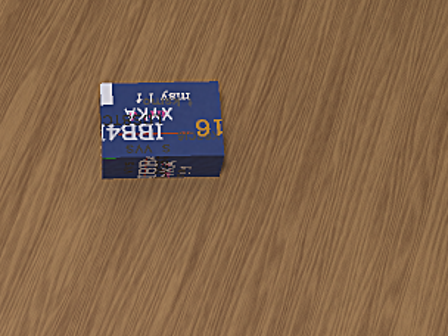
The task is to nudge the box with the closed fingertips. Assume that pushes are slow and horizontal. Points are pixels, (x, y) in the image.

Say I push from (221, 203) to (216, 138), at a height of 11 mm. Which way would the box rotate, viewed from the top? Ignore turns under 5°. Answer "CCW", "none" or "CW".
CCW

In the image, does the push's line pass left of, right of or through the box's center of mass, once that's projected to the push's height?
Right of it

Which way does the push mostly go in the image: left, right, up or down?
up
